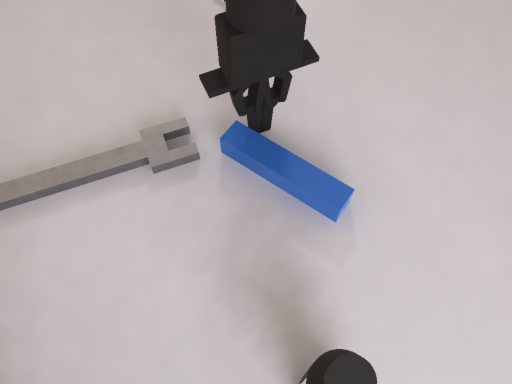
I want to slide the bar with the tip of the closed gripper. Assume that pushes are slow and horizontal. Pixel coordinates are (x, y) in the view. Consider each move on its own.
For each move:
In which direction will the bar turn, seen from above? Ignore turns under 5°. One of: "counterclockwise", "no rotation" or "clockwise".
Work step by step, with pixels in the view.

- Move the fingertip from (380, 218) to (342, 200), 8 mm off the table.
Center of mass: (284, 169)
The line of the push goes through the center of mass.
That leaves almost no lever to turn it.
Answer: no rotation

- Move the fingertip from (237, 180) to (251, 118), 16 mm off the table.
Center of mass: (284, 169)
Looking along the push, its line passes 41 mm left of the center of mass.
Pushing on the left turns it clockwise.
Answer: clockwise

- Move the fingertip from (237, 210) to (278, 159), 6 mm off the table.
Center of mass: (284, 169)
Looking along the push, its line passes 13 mm left of the center of mass.
Pushing on the left turns it clockwise.
Answer: clockwise

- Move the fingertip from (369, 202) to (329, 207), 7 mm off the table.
Center of mass: (284, 169)
Looking along the push, its line passes 43 mm left of the center of mass.
Pushing on the left turns it clockwise.
Answer: clockwise

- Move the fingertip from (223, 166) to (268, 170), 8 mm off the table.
Center of mass: (284, 169)
The line of the push goes through the center of mass.
The fingertip meets that side 60° from head-on, so it slides along it, and the force ends up left of the center of mass.
That turns it clockwise.
Answer: clockwise

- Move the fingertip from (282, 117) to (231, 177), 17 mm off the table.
Center of mass: (284, 169)
Looking along the push, its line passes 34 mm right of the center of mass.
Pushing on the right turns it counterclockwise.
Answer: counterclockwise
